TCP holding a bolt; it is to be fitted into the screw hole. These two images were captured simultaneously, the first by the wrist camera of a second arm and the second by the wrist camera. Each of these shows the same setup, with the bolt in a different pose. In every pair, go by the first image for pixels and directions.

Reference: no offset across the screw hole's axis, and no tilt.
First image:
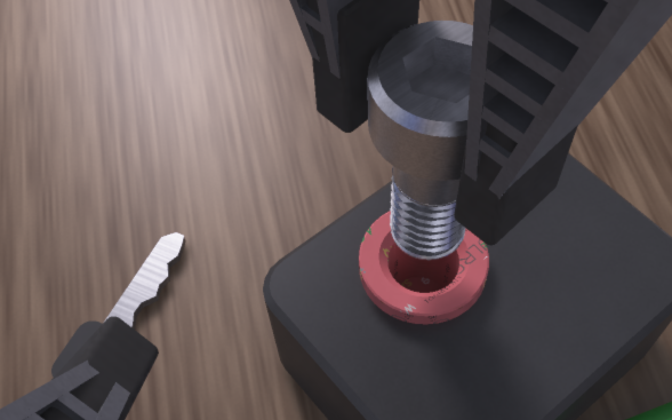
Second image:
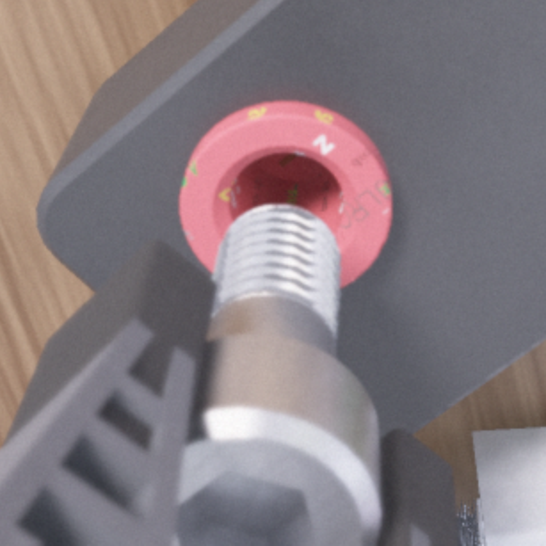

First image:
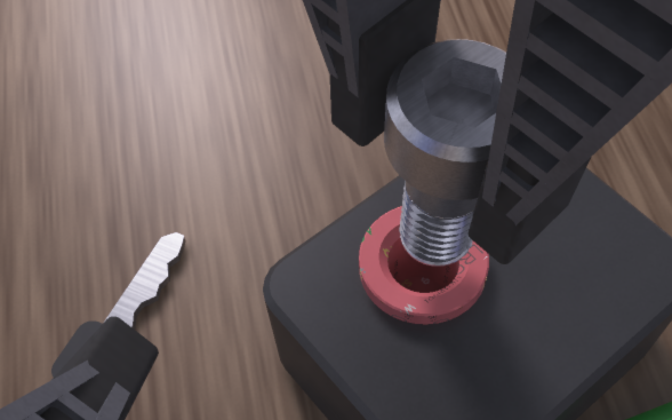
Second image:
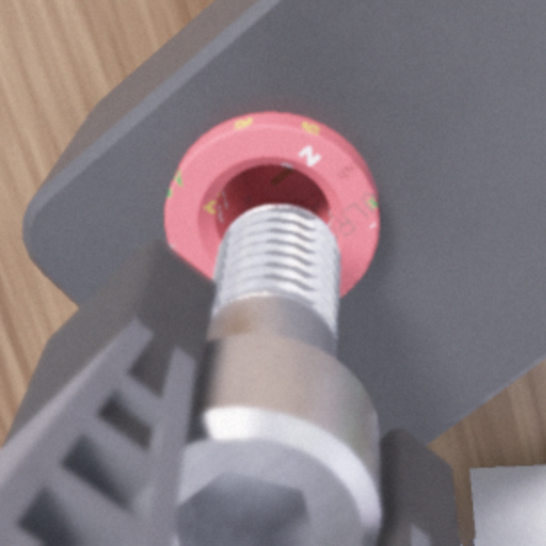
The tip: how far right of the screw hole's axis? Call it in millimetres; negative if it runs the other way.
+2.0
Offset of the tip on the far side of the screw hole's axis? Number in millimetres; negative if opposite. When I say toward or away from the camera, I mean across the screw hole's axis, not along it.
+0.4
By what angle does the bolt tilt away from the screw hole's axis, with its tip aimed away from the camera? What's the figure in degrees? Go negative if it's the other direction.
+3
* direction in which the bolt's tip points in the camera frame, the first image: [-0.01, 0.44, 0.90]

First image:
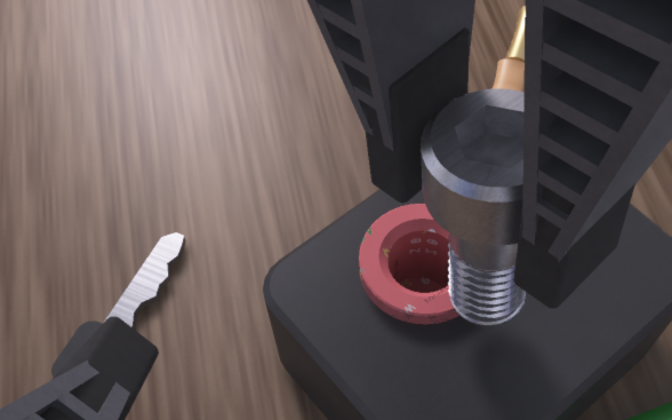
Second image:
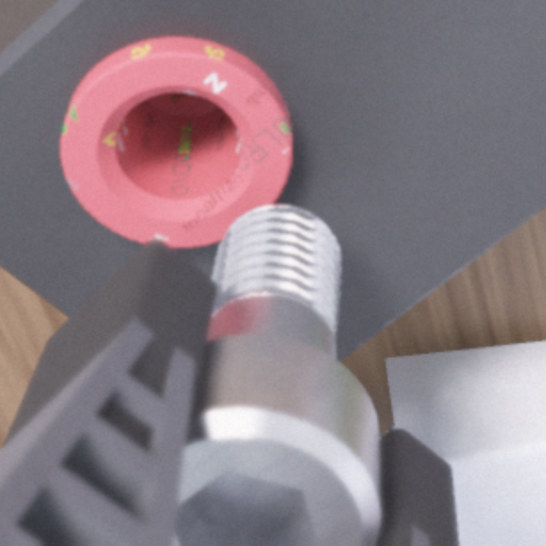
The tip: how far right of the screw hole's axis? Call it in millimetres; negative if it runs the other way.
+14.8
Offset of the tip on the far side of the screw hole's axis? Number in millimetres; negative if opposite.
-9.6
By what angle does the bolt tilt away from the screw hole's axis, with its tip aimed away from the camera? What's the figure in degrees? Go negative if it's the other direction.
-4
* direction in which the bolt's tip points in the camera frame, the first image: [0.09, 0.57, 0.82]

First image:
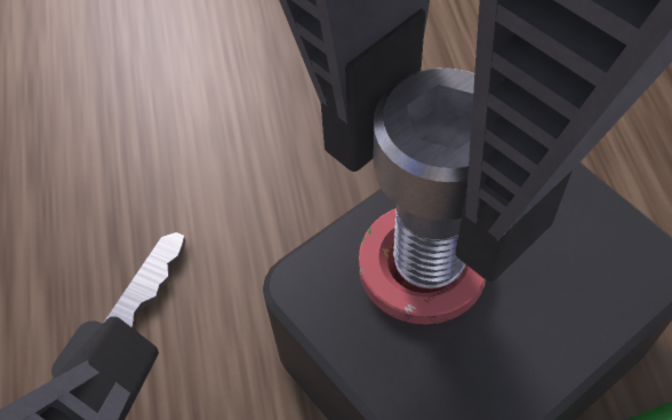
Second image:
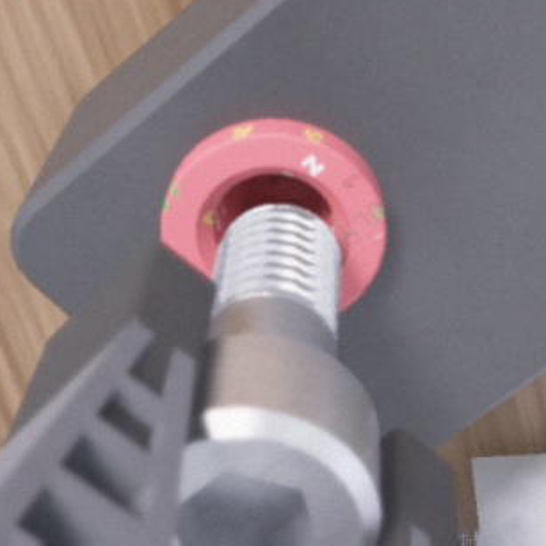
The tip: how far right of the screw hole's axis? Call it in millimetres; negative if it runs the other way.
+1.2
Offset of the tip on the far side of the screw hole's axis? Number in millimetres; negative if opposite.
-1.6
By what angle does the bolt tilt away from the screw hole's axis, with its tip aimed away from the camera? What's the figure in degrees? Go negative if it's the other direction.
0
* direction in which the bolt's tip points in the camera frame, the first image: [0.01, 0.49, 0.87]

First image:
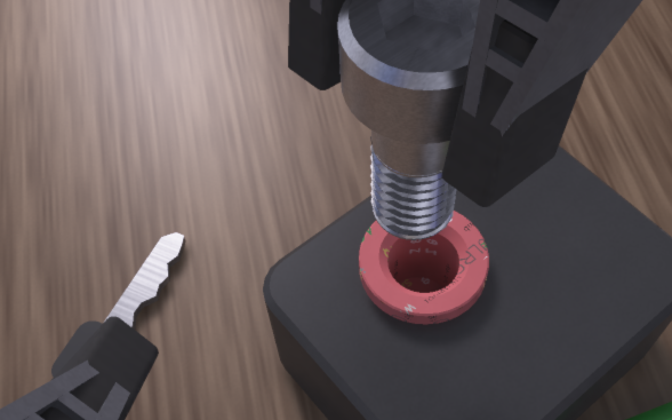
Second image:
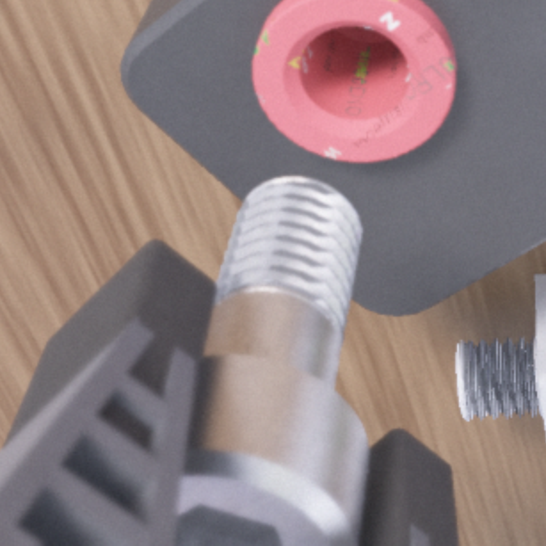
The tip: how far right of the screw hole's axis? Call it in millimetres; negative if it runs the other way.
-3.4
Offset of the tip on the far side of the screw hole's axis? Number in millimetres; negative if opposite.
-4.8
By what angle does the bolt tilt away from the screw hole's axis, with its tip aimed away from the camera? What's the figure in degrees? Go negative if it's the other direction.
0
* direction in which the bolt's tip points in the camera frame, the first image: [0.02, 0.50, 0.87]

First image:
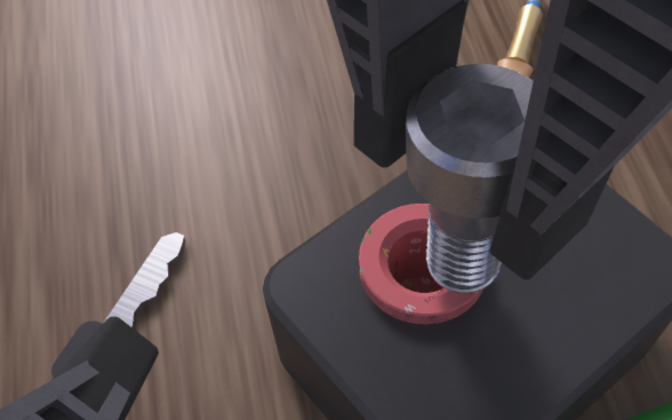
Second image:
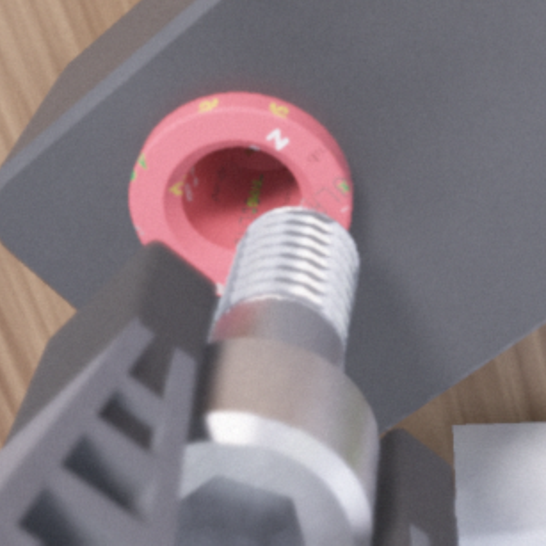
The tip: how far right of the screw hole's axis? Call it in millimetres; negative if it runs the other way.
+8.6
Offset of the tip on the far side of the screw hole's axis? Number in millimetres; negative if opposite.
-3.0
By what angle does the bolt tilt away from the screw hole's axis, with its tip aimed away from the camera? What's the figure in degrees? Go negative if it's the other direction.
-1
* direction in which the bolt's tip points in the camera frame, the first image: [0.04, 0.52, 0.85]
